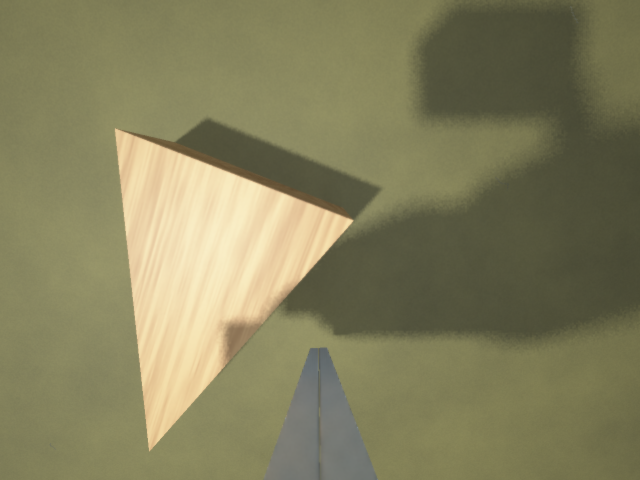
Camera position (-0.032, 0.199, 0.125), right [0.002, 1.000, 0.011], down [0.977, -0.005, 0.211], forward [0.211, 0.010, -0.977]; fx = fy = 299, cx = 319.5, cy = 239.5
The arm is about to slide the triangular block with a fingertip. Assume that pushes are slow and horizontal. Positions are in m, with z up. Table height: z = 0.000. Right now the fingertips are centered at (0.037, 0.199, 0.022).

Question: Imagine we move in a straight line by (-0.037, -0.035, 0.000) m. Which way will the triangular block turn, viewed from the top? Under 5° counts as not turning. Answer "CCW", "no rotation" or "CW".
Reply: no rotation
